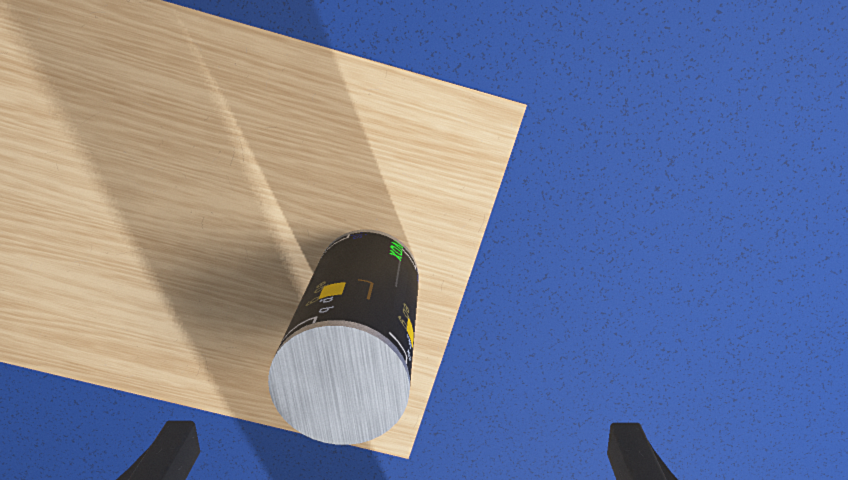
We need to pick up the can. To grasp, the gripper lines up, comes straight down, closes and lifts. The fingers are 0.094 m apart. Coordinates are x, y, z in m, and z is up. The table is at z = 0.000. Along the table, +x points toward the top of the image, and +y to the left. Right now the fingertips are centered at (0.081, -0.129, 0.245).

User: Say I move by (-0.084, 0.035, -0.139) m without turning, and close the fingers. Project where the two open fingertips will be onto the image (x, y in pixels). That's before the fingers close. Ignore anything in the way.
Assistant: (256, 383) and (445, 384)

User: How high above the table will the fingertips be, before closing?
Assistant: 0.106 m

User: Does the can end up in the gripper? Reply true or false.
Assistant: true

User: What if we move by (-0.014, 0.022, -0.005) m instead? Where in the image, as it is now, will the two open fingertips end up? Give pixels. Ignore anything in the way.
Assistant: (124, 466) and (503, 469)

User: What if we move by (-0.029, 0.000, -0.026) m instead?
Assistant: (246, 456) and (573, 458)

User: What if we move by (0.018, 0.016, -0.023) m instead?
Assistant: (161, 319) and (529, 319)

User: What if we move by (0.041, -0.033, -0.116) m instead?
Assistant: (381, 149) and (629, 146)

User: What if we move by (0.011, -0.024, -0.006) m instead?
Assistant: (305, 385) and (715, 386)

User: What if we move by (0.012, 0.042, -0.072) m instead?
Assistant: (151, 262) and (430, 261)
